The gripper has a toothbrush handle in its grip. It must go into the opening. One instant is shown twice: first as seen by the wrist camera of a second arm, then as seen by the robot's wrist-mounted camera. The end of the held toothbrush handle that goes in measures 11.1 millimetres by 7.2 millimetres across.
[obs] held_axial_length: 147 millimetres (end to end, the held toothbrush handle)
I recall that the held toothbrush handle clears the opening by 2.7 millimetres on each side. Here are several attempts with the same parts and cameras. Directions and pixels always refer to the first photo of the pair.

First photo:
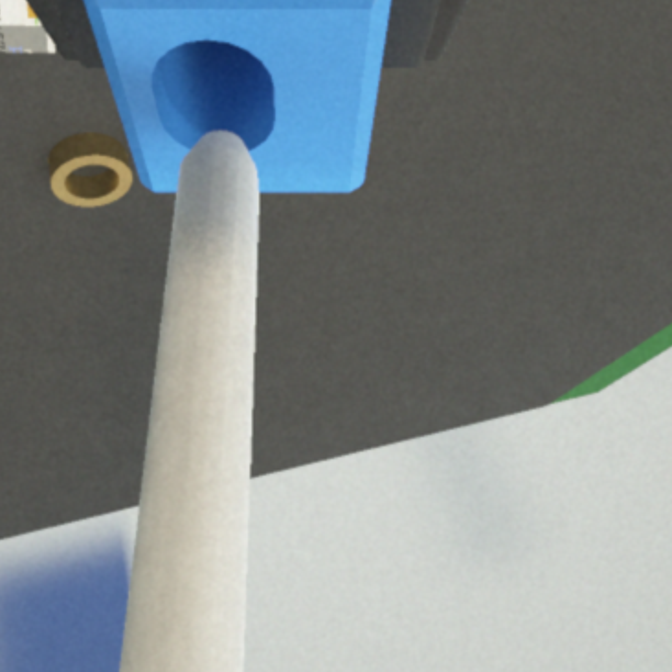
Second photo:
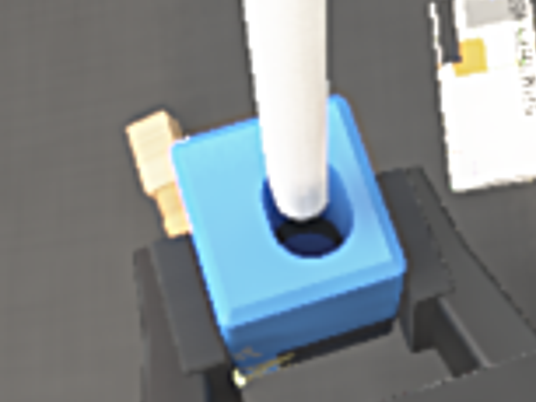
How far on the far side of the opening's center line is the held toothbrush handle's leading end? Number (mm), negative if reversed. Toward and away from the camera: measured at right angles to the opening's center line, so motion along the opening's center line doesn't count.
-0.2
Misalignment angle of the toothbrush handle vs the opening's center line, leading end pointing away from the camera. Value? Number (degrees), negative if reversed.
0

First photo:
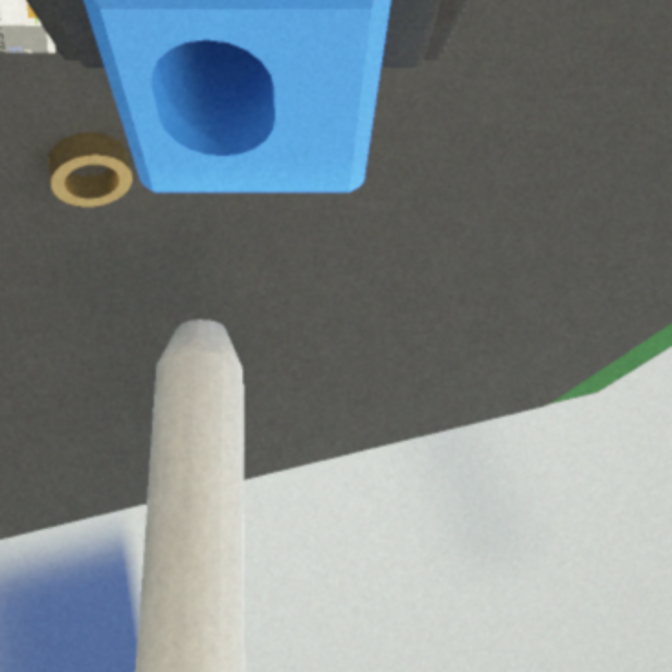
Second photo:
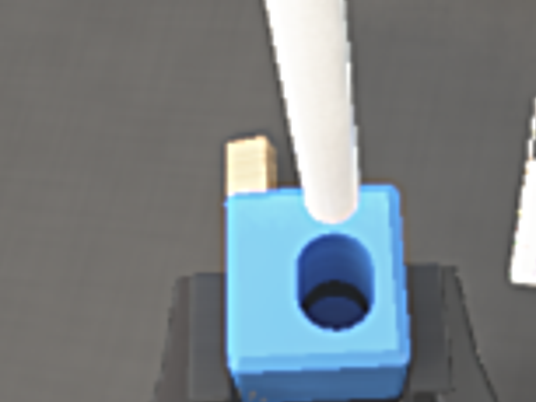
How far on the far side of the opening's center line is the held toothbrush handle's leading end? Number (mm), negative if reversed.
4.6
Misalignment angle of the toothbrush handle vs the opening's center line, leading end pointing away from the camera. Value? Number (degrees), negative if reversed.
1

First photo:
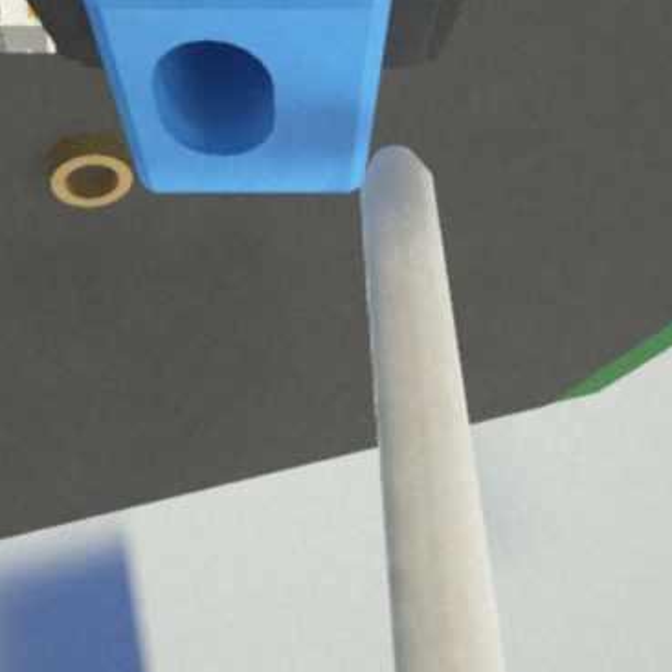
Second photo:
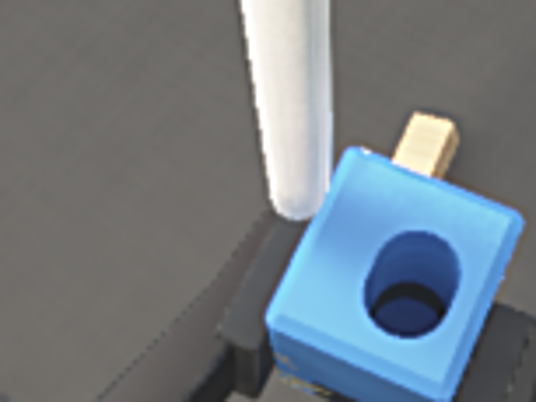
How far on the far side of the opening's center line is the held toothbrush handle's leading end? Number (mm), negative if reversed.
5.1
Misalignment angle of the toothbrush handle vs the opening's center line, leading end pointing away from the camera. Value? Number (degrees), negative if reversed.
0

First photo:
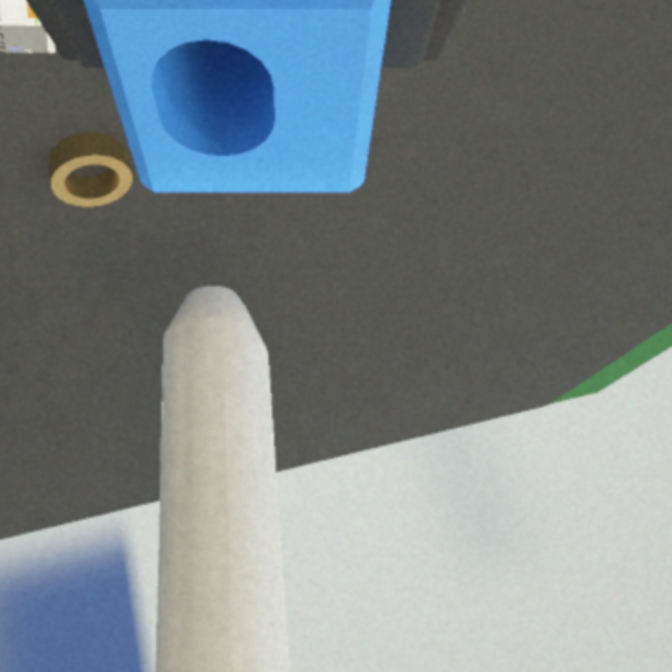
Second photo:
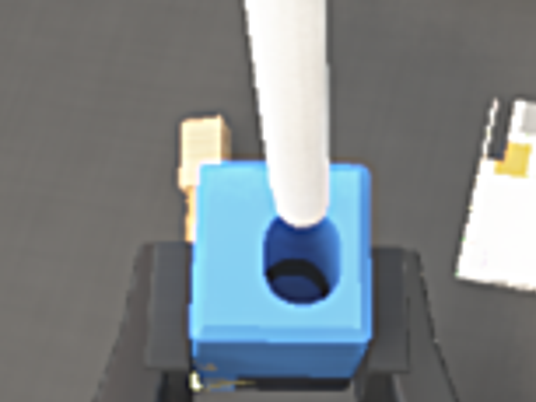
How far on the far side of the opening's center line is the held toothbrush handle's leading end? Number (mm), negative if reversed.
0.1
